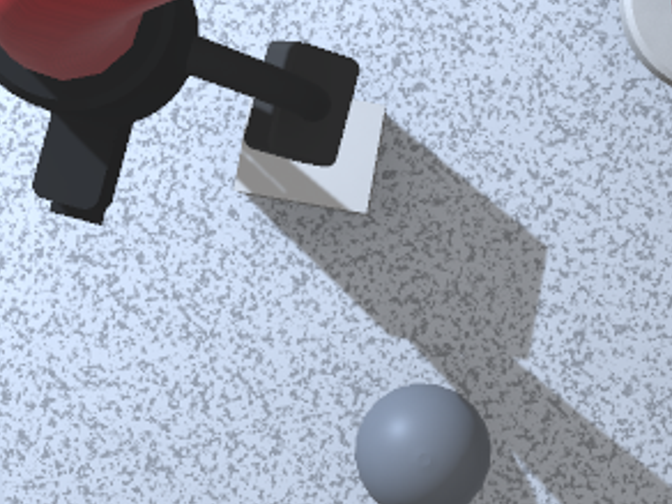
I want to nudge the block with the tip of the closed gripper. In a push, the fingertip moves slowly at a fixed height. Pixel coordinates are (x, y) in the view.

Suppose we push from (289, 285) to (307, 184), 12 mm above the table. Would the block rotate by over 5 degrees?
No

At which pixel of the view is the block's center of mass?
(312, 151)
